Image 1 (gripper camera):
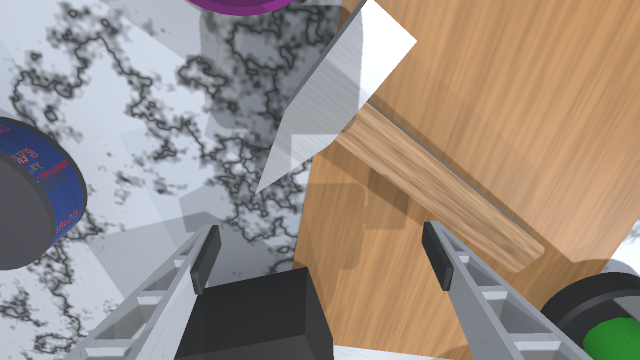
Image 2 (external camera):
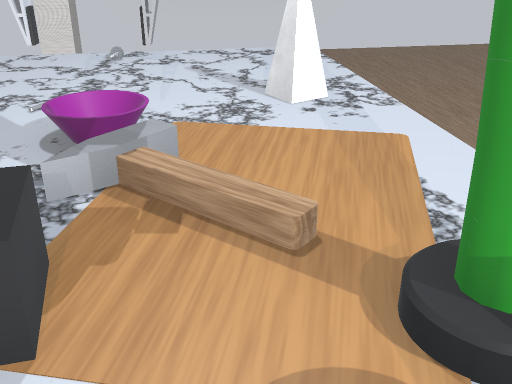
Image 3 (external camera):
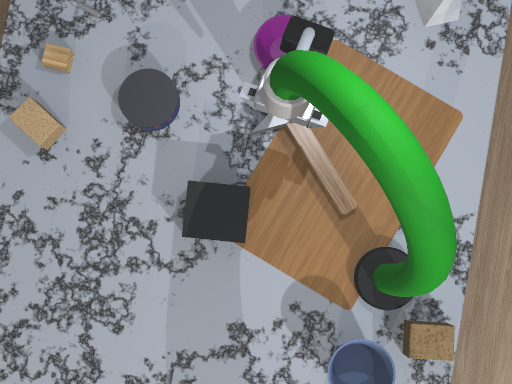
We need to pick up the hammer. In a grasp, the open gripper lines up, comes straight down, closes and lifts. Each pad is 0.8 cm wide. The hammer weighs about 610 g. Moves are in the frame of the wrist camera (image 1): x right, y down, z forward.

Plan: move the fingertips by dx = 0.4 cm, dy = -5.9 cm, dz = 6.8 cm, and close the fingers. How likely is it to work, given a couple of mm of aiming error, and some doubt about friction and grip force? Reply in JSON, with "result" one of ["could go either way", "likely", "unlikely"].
{"result": "likely"}

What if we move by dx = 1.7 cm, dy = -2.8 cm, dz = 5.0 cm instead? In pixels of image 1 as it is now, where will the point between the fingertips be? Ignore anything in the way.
(355, 158)

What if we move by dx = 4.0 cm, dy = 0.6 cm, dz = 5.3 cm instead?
(401, 229)
